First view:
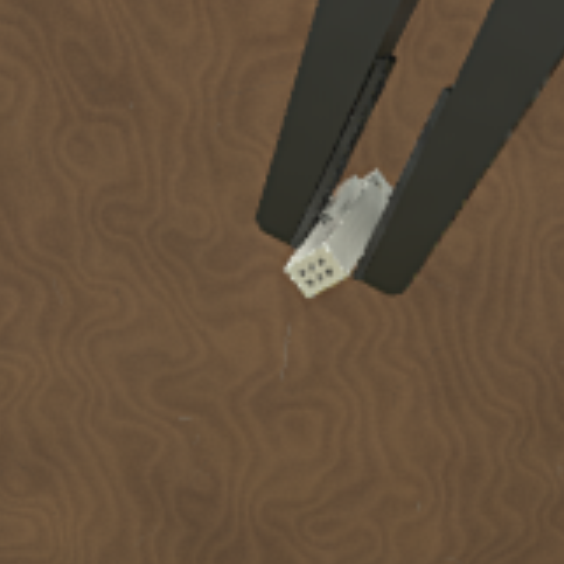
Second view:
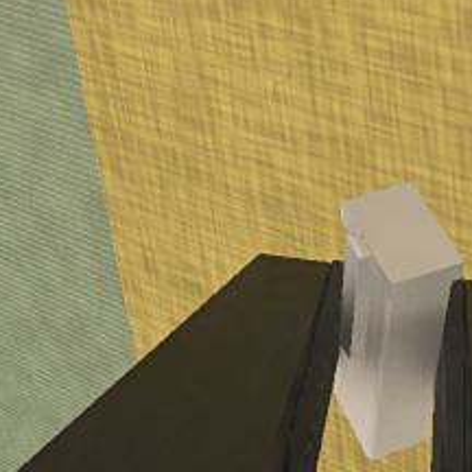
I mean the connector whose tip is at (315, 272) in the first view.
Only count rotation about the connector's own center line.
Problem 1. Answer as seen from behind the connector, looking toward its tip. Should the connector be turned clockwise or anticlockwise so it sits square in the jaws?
Clockwise

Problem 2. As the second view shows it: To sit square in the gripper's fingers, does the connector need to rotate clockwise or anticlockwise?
Clockwise
